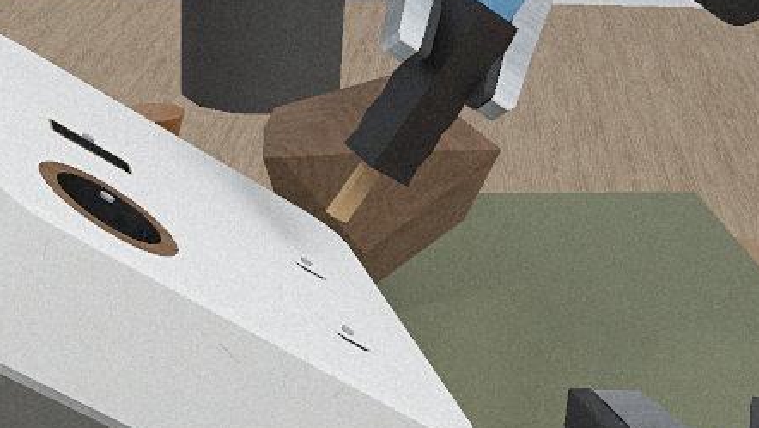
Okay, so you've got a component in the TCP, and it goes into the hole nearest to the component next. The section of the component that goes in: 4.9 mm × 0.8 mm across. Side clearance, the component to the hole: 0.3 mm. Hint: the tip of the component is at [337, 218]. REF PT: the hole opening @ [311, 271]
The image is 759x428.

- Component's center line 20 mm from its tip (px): [418, 104]
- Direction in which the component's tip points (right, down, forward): [-0.53, 0.77, 0.35]
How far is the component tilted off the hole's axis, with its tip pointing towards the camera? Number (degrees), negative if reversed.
0.0
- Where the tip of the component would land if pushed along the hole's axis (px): [306, 262]
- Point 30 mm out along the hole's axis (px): [433, 101]
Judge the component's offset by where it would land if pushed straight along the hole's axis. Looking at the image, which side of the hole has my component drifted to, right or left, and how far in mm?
Left, 1 mm
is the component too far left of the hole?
yes
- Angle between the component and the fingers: 47.1°
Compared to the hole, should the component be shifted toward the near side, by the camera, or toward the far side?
Toward the near side, 4 mm.
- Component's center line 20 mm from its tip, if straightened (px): [418, 104]
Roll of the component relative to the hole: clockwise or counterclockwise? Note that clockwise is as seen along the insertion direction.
Counterclockwise
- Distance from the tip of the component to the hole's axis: 0.4 cm
